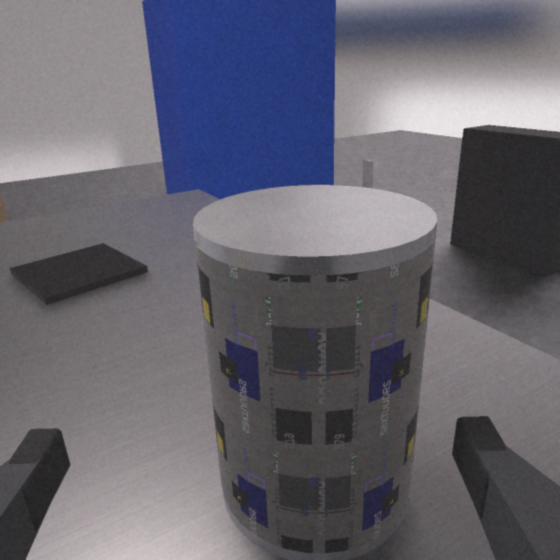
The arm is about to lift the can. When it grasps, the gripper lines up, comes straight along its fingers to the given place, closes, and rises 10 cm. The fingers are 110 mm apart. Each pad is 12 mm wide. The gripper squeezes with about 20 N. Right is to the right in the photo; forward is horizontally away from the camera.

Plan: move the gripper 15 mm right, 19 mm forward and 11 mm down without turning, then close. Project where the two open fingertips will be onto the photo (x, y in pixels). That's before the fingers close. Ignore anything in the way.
[141, 429] and [477, 420]

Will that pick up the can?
No.
